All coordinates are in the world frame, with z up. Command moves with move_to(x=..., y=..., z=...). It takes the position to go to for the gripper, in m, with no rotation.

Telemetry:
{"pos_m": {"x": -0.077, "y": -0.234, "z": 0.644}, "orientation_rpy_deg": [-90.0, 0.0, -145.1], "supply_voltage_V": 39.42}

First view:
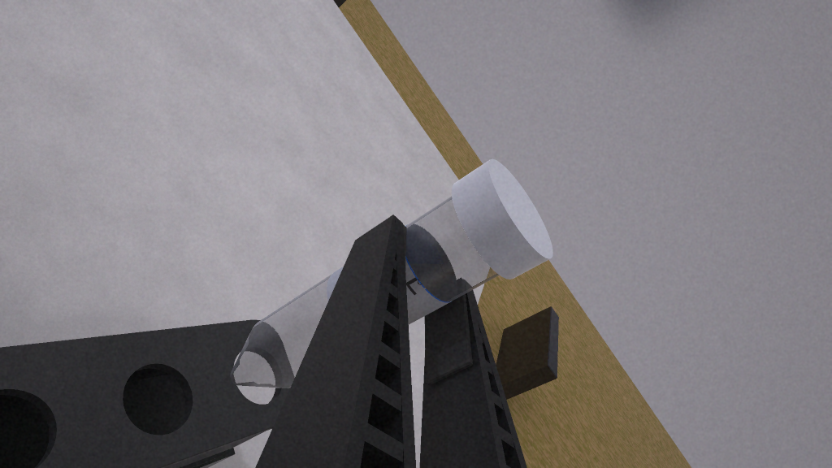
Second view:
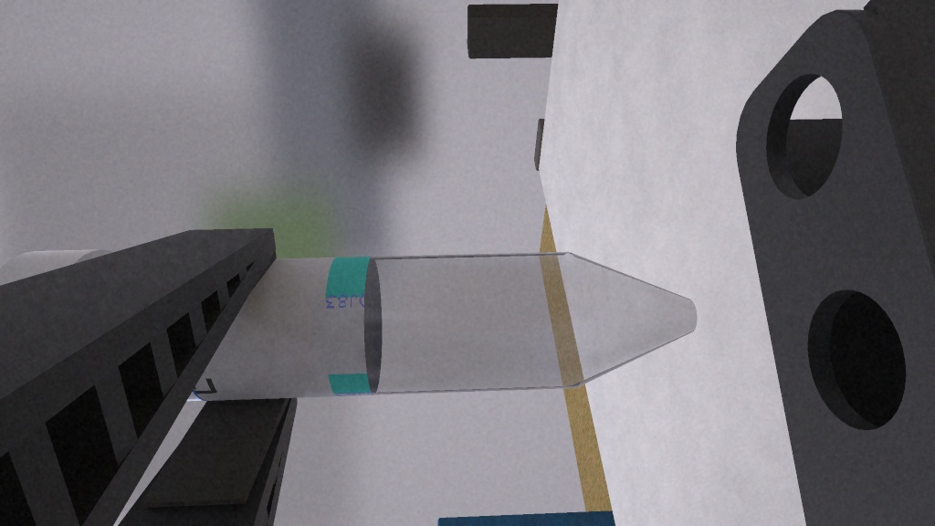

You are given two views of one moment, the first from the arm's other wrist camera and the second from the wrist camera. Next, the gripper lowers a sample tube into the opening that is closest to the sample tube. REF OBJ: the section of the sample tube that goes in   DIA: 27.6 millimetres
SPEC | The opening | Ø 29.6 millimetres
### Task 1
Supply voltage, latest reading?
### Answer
39.42 V
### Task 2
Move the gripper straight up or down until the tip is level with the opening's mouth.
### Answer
move_to(x=-0.077, y=-0.234, z=0.607)
